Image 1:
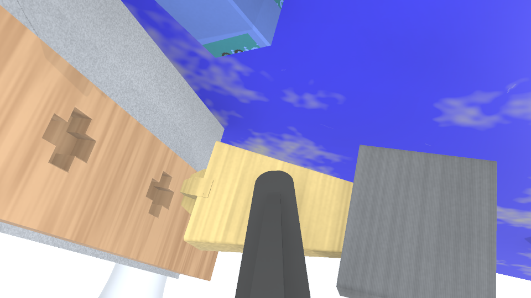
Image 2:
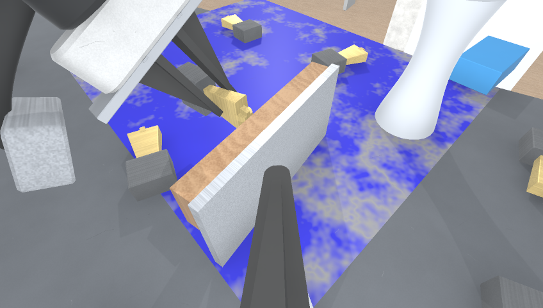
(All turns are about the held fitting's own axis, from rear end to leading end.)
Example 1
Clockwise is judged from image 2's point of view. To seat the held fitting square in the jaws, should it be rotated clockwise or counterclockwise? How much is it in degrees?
24° counterclockwise
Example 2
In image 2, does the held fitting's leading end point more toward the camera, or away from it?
toward
